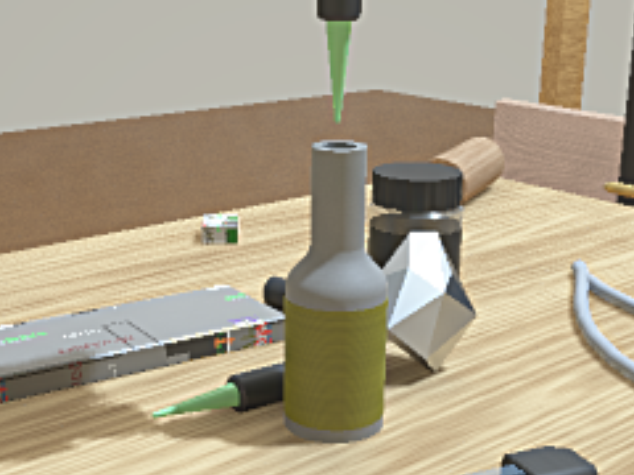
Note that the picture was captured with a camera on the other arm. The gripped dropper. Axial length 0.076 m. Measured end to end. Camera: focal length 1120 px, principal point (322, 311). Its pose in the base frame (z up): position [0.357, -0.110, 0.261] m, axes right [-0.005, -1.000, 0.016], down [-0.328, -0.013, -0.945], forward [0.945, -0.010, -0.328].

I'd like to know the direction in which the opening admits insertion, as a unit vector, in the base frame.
[0.00, 0.00, -1.00]

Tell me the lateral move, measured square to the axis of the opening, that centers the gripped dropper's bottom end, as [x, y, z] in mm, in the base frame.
[-1.0, -0.7, 0.0]

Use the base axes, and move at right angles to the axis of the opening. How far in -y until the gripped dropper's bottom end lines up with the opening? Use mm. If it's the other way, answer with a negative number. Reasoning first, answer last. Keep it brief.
Move right ≈ 0.7 mm, along [-0.02, -1.00, 0.00]
Move away from the camera ≈ -1.0 mm, along [1.00, -0.02, 0.00]
y: 0.7 × -1.0 + -1.0 × -0.02 = -0.7 mm
Answer: 0.7

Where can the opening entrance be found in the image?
(339, 145)

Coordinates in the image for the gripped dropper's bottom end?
(337, 121)

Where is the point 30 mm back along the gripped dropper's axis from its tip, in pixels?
(339, 9)

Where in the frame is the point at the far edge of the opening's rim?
(339, 142)

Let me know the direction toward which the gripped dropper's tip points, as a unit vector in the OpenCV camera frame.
[-0.01, 0.94, 0.33]

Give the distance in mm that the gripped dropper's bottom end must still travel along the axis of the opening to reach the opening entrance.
6.5 mm

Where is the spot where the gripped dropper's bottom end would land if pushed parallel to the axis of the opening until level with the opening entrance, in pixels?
(336, 145)
